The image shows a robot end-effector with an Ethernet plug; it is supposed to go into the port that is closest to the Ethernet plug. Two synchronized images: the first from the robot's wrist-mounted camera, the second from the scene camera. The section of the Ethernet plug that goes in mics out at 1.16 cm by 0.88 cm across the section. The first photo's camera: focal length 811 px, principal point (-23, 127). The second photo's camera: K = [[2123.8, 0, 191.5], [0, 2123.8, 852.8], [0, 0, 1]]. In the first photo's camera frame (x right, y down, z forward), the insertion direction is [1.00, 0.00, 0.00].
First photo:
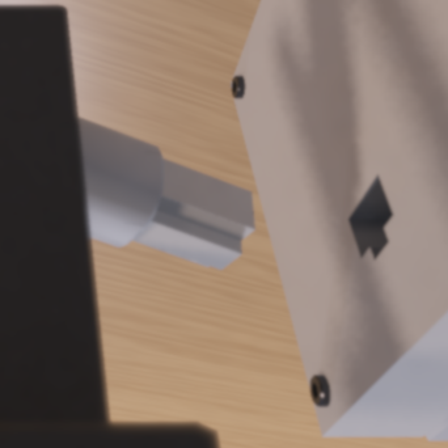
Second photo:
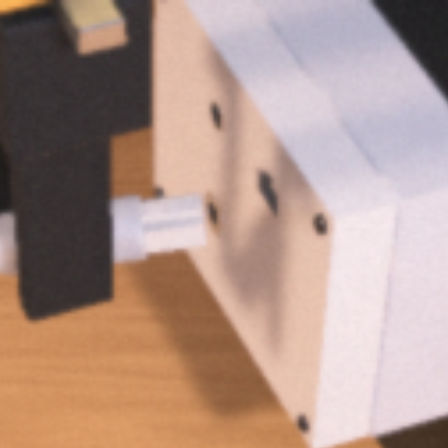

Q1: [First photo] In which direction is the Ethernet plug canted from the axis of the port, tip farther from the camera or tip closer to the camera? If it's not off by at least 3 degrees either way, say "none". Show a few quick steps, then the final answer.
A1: If it were straight, the Ethernet plug would be seen about 73° from end-on
It's seen about 61° from end-on
Its back end leans 73 - 61 = 12° closer to the camera, so its tip points farther from the camera
Final answer: Farther
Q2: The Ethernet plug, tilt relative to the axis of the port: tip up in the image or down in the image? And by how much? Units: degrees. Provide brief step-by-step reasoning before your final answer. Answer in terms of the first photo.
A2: Tip at (230, 230)
20 mm back along its center line: (108, 185)
If it were straight, that would be at (93, 230)
The difference has a component of 44.3 px up in the image
At about 6.99 px/mm, that's 44.3 / 6.99 = 6.3 mm
Its back end leans asin(6.3 / 20) = 18° that way, so its tip points down in the image
Final answer: Down, 18 degrees
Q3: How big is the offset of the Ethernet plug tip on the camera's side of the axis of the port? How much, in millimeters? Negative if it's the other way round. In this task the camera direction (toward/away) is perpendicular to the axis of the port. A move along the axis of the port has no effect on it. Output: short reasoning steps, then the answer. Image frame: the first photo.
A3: The first photo: tip at (230, 230), port at (369, 217)
The second photo: tip at (203, 218), port at (267, 192)
Let g be the gap along the axis, d the offset away from the first photo's camera, and s the offset downward in the first photo
s ≈ 1.9 mm
In the first photo it looks 18.3 mm out along the axis: 0.9 g + 0.43 d = 18.3
In the second photo it looks 2.2 mm across the axis (down is positive): 0.96 d - 0.27 s = 2.2
Solving: g = 19.0 mm, d = 2.8 mm
Final answer: -2.8
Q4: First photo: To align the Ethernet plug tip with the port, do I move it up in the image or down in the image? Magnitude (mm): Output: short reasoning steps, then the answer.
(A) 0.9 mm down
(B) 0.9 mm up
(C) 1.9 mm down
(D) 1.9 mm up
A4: Tip at (230, 230), port at (369, 217)
Gap along the axis ≈ 19.0 mm
Pushed straight in, it lands at (361, 230)
Its miss has a component of 13.5 px down in the image
Scale that way ≈ 6.99 px/mm
Offset = 13.5 / 6.99 = 1.9 mm
Final answer: D
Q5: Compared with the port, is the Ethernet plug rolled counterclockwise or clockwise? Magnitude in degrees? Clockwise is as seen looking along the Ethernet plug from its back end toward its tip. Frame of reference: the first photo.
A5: Counterclockwise, 1 degree
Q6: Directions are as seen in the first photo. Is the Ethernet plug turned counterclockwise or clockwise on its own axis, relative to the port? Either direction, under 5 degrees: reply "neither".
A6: neither
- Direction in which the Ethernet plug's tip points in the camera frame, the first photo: [0.92, 0.34, 0.18]
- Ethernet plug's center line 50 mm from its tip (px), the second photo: (4, 246)
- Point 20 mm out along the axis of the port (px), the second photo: (193, 211)
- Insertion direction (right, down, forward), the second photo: [0.92, -0.32, 0.23]
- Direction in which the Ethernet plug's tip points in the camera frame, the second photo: [0.99, -0.11, -0.09]
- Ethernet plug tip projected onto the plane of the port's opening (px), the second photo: (273, 199)
